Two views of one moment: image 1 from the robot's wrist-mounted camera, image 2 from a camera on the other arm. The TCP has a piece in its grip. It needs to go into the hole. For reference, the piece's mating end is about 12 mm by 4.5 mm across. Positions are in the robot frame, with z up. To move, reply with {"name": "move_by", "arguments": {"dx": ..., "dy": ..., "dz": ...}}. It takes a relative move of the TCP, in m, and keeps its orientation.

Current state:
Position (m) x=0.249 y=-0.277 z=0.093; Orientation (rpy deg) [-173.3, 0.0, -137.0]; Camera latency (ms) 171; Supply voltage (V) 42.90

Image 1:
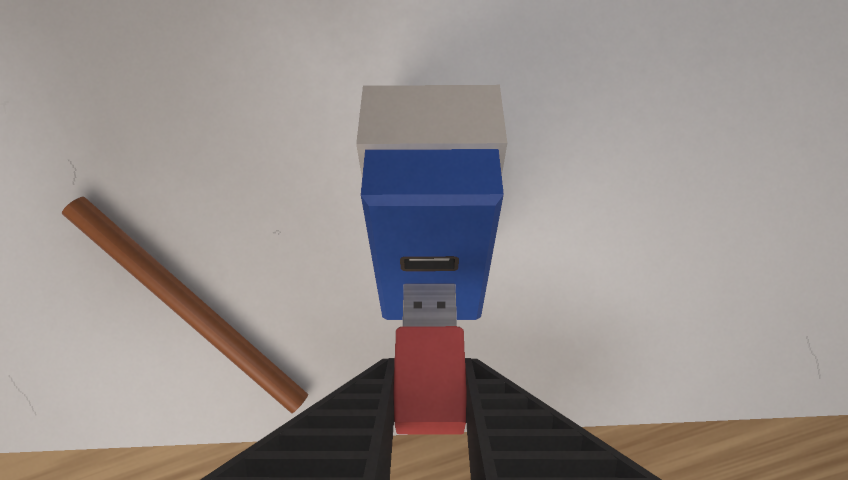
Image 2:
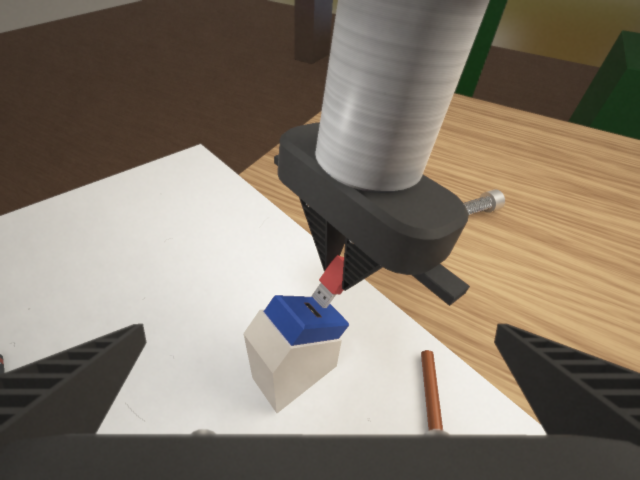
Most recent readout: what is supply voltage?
42.90 V
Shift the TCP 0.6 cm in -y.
{"name": "move_by", "arguments": {"dx": 0.000, "dy": -0.006, "dz": 0.000}}
